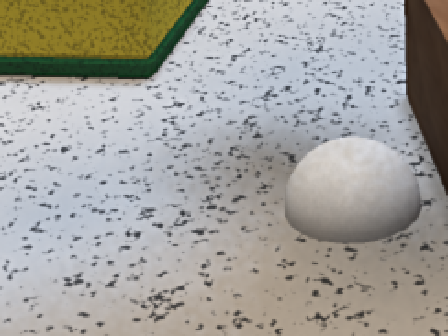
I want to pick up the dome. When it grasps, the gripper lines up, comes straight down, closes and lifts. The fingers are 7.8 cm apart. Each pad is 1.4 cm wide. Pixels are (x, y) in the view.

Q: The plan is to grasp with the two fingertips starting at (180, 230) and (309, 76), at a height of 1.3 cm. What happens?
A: The fingers miss it, and close on air.
